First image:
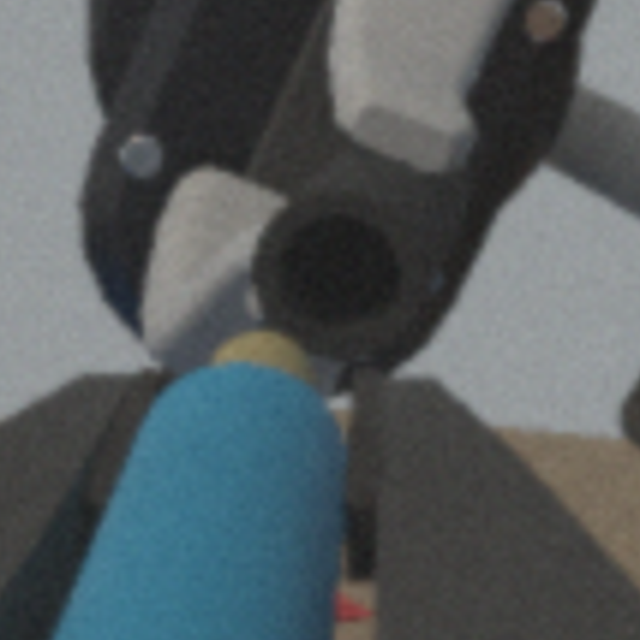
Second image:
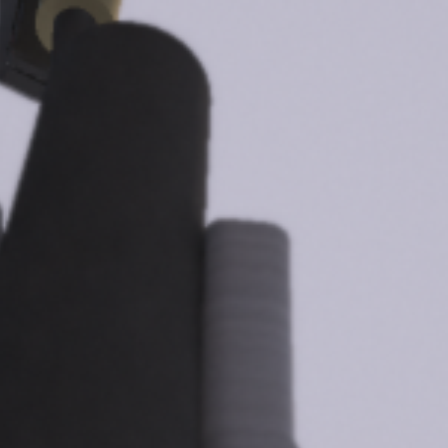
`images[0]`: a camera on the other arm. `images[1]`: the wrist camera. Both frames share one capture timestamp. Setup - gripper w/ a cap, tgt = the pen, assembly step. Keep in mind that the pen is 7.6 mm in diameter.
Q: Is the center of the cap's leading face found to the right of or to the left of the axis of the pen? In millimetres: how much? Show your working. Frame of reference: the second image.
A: Leading end at x=129, y=96, pen at x=62, y=91
Gap along the axis ≈ 3.6 mm
Pushed straight on, it lands at x=132, y=71
Its miss has a component of 66.0 px to the right
Scale that way ≈ 12.76 px/mm
Offset = 66.0 / 12.76 = 5.2 mm
Answer: 5.2 mm right

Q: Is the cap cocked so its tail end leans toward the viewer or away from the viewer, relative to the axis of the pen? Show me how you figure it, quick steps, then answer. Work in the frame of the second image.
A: If it were straight, the cap would be seen about 33° from end-on
It's seen about 27° from end-on
Its tail end leans 33 - 27 = 6° toward the viewer, so its leading end points away from the viewer
Answer: Toward

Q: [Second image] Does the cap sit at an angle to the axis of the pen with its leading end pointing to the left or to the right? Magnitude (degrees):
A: 1° right

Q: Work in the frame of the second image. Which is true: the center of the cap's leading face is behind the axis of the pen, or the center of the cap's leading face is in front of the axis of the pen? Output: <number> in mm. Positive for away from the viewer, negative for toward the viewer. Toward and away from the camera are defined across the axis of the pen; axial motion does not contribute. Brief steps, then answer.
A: The second image: leading end at x=129, y=96, pen at x=62, y=91
The first image: leading end at x=338, y=275, pen at x=270, y=341
Let g be the gap along the axis, d the offset away from the second image's camera, and s the offset to the right in the second image
s ≈ 5.2 mm
In the second image it looks -0.8 mm out along the axis: 0.55 g + 0.83 d - 0.04 s = -0.8
In the first image it looks 3.6 mm across the axis (right is positive): -1.0 d + 0.09 s = 3.6
Solving: g = 3.7 mm, d = -3.1 mm
Answer: -3.1
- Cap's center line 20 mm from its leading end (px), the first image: x=370, y=232
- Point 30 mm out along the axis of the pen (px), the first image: x=292, y=248
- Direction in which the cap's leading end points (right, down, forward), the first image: [-0.10, 0.06, -0.99]
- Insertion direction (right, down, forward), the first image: [0.00, 0.12, -0.99]
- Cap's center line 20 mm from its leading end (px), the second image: x=107, y=234
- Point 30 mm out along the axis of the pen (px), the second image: x=9, y=351
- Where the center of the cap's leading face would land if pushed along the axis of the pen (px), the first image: x=337, y=287
